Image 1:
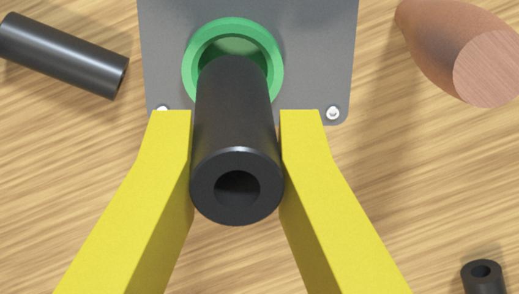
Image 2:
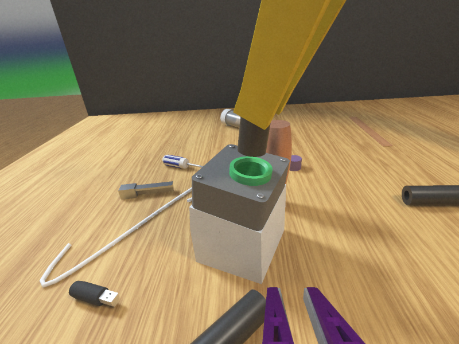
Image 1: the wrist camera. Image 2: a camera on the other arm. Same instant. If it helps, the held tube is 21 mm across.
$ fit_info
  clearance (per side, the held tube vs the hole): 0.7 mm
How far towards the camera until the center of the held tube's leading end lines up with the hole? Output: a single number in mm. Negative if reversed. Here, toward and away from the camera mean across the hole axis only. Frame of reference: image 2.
+0.4
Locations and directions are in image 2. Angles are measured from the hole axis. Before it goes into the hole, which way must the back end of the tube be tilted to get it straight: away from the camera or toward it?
The back end must be tilted 2.2° toward the camera.
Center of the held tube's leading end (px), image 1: (232, 87)
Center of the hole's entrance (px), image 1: (232, 73)
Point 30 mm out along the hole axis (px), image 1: (230, 116)
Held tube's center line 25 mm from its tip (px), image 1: (234, 127)
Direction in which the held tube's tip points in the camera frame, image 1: [-0.06, -0.50, 0.86]
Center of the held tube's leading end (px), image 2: (251, 150)
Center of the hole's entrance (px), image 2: (251, 166)
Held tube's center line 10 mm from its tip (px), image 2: (253, 137)
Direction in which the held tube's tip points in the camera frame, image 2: [-0.07, 0.86, 0.50]
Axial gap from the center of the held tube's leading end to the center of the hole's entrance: 13.5 mm
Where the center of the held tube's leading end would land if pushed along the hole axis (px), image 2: (249, 166)
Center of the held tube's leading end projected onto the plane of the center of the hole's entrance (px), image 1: (233, 70)
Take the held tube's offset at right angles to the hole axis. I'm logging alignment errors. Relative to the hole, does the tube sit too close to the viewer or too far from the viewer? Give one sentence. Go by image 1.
It sits too close to the viewer.
